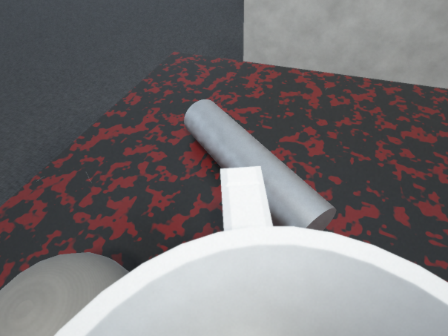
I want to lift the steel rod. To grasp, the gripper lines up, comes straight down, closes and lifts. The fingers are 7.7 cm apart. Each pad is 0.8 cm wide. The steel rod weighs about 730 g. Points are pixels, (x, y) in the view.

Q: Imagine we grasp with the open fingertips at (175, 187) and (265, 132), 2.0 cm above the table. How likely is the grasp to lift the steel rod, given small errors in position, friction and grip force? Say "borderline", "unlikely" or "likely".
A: borderline
